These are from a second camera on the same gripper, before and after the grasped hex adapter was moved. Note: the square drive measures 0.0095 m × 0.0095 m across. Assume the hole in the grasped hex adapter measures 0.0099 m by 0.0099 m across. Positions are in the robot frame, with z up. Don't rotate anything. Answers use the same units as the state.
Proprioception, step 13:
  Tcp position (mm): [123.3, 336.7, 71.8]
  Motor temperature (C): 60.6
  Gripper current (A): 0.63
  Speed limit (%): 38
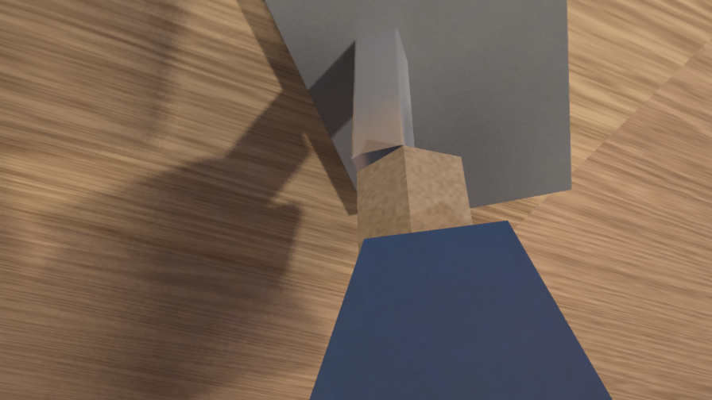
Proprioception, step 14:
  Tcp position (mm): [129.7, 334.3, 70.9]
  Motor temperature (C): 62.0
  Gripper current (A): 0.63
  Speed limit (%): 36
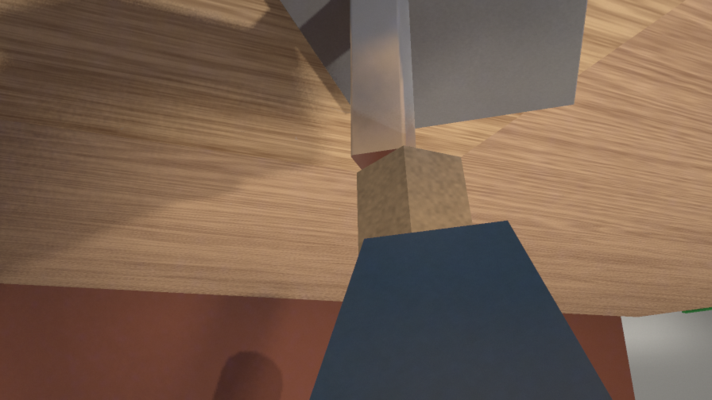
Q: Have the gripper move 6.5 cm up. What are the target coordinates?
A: [129.7, 334.3, 135.9]
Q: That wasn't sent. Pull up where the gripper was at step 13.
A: [123.3, 336.7, 71.8]
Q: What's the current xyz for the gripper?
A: [129.7, 334.3, 70.9]
